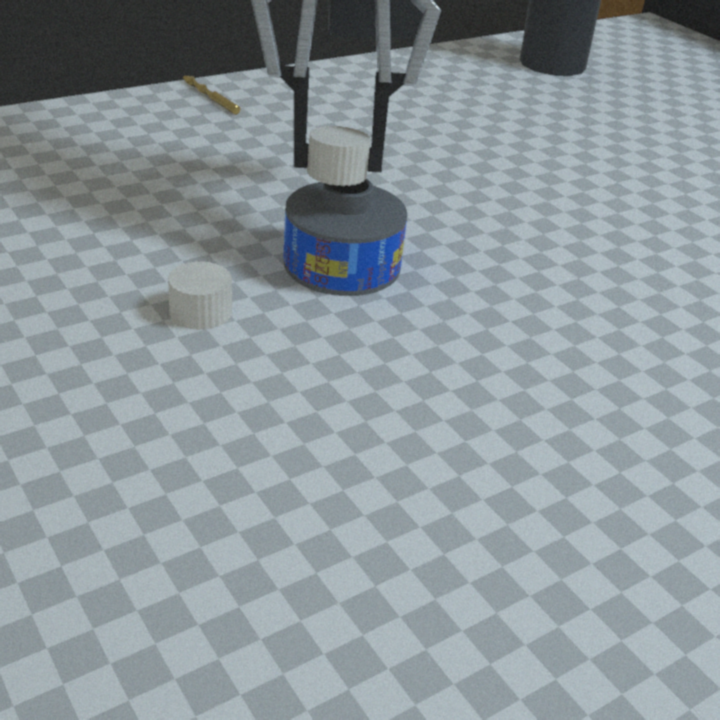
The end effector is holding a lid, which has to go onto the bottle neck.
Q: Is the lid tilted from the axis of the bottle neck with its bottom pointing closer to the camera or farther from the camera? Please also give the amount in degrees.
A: closer, 4.9°

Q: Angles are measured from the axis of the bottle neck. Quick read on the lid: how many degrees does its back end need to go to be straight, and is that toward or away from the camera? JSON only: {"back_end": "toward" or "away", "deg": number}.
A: {"back_end": "toward", "deg": 4.9}

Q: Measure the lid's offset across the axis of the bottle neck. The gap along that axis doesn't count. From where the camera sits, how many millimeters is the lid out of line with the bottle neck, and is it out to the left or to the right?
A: 8 mm, to the left

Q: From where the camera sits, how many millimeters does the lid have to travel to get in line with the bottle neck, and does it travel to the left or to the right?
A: 8 mm, to the right

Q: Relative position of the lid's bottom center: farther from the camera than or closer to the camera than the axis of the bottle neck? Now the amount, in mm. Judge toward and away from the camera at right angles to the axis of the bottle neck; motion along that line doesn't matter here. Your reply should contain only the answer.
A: closer, 1 mm

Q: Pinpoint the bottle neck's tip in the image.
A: [348, 184]

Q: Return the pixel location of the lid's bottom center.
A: [336, 173]

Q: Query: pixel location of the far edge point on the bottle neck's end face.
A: [349, 173]

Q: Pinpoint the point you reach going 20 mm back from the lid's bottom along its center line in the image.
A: [339, 142]

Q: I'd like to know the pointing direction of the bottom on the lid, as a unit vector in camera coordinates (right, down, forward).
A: [-0.10, 0.84, 0.53]

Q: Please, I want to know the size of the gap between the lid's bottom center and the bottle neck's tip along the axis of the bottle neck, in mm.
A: 7 mm

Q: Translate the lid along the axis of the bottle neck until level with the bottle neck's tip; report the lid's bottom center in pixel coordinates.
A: [336, 184]

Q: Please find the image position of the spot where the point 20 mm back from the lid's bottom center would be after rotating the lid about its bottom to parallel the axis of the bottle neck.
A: [338, 143]
